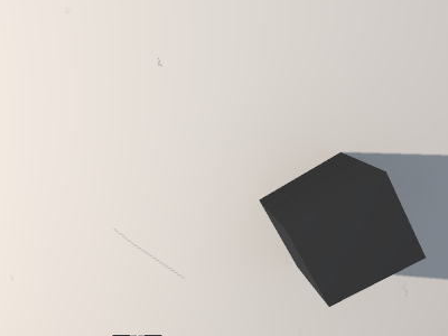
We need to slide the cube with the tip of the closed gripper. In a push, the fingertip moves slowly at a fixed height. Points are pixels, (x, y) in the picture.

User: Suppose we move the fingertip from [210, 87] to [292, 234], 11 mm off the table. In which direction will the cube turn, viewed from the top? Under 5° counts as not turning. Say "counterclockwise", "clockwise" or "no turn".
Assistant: counterclockwise
